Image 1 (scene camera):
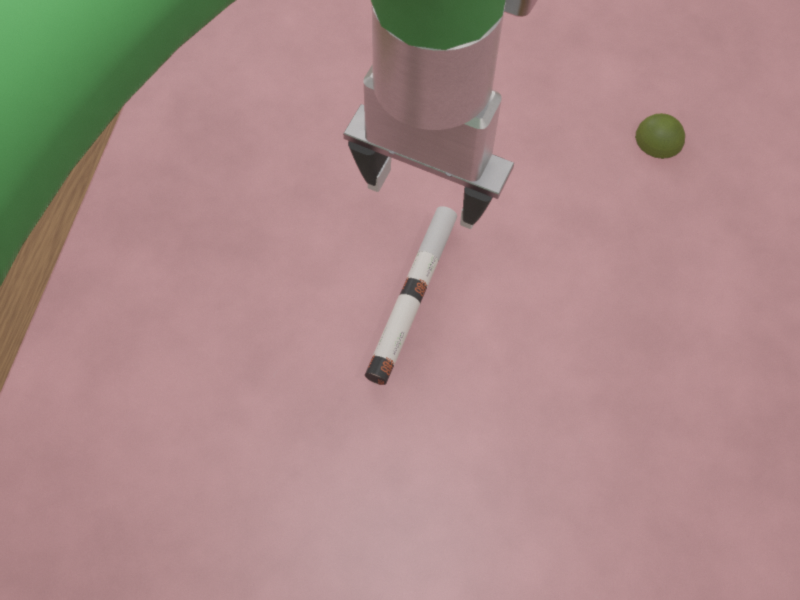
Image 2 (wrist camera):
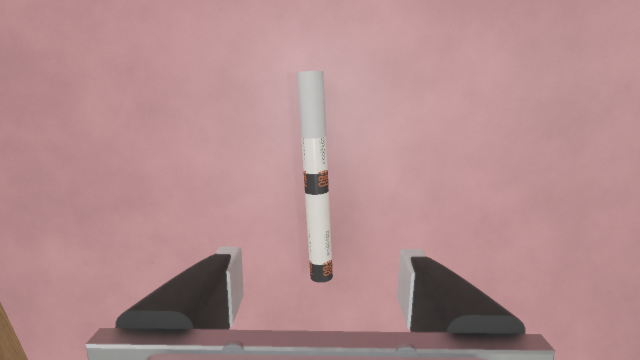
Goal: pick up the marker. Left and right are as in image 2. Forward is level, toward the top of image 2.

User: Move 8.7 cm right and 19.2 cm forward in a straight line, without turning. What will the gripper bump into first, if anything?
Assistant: Nothing
